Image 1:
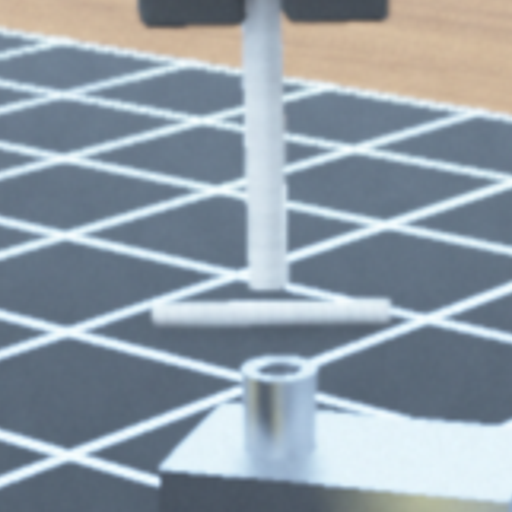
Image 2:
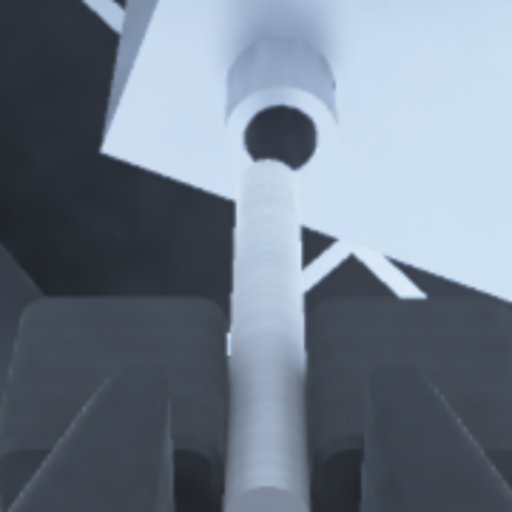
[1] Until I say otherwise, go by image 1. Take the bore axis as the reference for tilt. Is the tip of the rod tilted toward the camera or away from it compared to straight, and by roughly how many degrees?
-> Toward the camera, 5.8°

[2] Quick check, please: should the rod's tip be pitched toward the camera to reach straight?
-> No

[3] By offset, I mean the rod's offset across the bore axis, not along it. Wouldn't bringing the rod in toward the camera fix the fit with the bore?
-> Yes

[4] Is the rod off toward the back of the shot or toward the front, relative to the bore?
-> Toward the back

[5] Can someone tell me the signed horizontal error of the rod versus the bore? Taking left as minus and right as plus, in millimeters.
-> -1 mm
